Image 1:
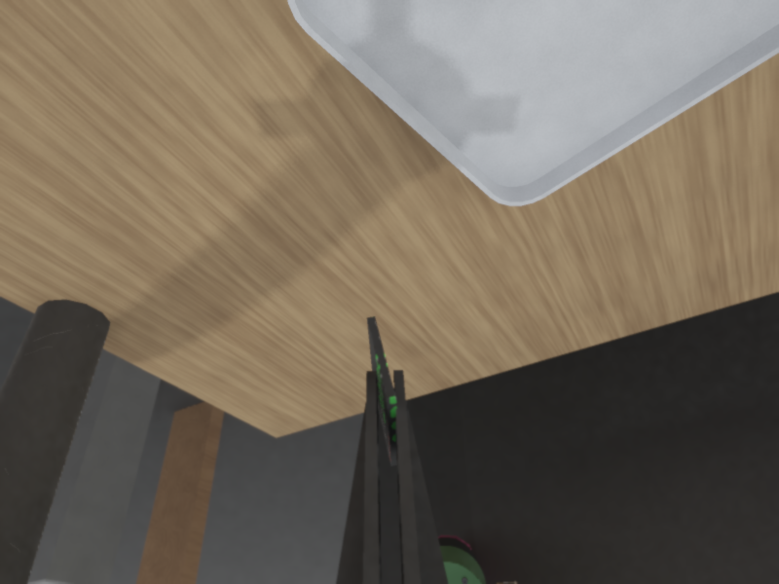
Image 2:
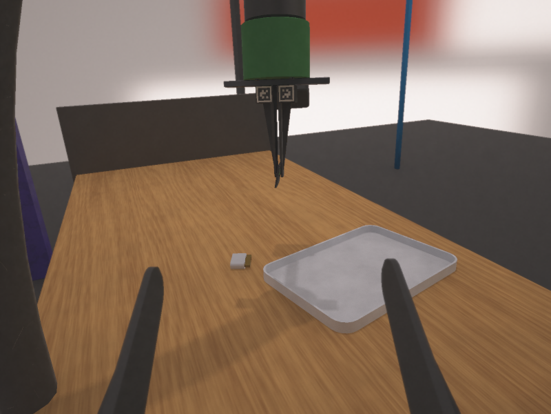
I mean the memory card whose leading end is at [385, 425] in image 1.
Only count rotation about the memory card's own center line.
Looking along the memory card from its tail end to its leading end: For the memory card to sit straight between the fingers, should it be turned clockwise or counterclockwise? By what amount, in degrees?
Clockwise, 10 degrees

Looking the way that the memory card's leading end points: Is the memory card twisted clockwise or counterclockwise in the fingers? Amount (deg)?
Counterclockwise, 10 degrees

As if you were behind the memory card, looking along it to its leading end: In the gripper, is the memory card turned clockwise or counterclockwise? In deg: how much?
Counterclockwise, 10 degrees

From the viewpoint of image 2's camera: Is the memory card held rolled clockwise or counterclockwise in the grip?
Clockwise
